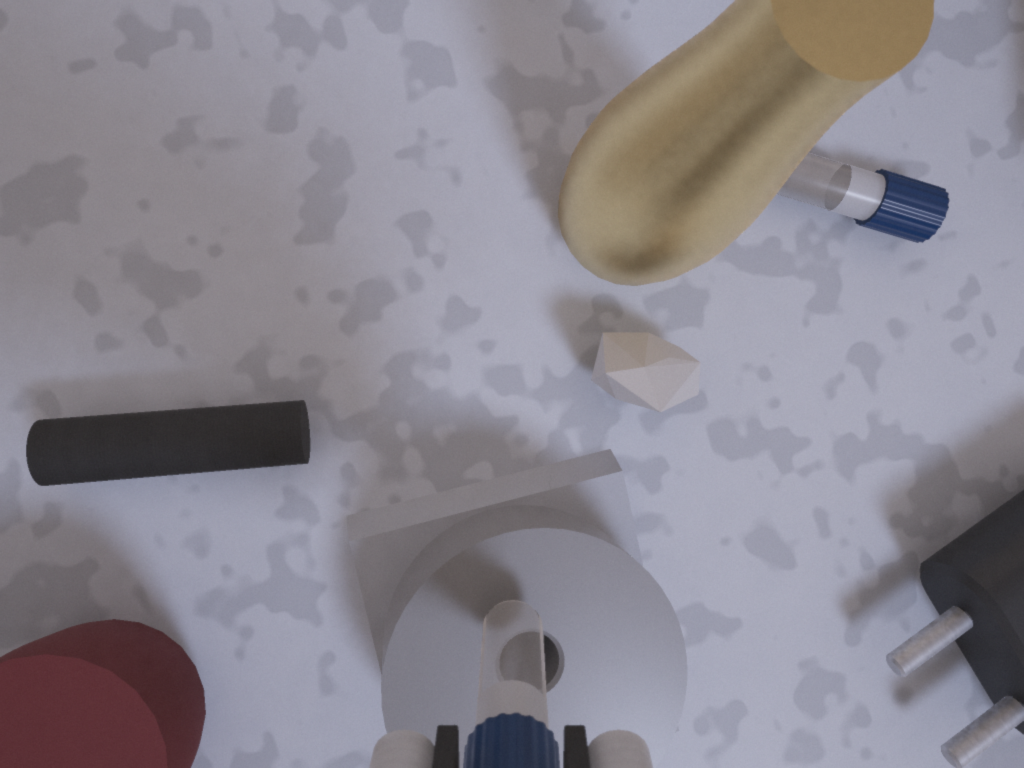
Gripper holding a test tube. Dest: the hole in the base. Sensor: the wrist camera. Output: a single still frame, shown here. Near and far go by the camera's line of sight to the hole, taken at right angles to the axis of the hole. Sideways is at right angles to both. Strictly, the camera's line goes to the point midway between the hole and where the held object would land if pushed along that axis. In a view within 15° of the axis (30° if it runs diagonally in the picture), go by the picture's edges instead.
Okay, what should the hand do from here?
Tilt the test tube's tail end 14° right and 10° to the near side, pivoting on its tip. Move the test tube 8.4 mm to the far side. Then guide it straight in.
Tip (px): [512, 623]
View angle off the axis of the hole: 24°
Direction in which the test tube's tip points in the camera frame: [0.01, -0.28, 0.96]
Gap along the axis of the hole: 3.9 mm
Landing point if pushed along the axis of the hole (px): [508, 614]
